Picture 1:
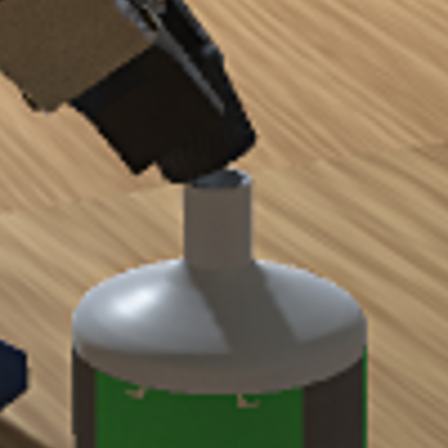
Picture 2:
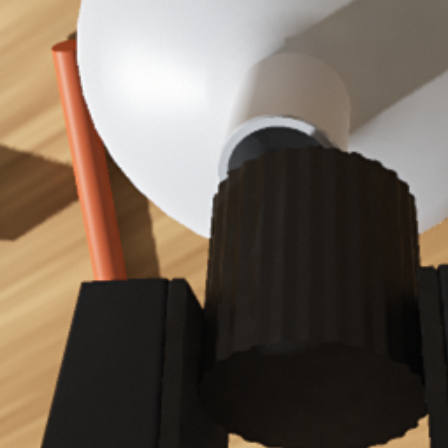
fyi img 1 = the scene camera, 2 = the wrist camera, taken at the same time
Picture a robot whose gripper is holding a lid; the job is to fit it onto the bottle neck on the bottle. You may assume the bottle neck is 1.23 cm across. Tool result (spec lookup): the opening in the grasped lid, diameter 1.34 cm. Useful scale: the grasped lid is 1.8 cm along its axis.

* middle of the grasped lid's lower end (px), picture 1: x=210, y=157
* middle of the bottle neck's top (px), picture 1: x=217, y=177
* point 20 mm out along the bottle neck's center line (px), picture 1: x=216, y=70
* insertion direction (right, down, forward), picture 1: [0.05, 0.96, 0.27]
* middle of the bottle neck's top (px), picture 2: x=280, y=175
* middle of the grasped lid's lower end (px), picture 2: x=313, y=210
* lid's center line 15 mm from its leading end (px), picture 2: x=312, y=368
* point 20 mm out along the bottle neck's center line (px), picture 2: x=259, y=300
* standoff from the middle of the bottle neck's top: 0.49 cm
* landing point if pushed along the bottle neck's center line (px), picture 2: x=316, y=183
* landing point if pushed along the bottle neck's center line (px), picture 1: x=210, y=184
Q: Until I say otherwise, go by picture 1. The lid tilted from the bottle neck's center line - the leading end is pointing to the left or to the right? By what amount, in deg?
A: right, 25 degrees
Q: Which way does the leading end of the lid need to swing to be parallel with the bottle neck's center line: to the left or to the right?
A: left
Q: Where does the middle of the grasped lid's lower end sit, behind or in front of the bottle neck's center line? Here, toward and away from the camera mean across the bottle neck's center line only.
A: in front
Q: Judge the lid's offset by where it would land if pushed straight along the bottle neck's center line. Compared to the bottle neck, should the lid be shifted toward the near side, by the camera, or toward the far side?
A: Toward the far side, 3.2 mm.
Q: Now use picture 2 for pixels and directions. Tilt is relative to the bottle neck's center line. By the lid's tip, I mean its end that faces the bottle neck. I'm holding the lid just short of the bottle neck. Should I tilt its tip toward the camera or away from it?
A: Away from the camera.
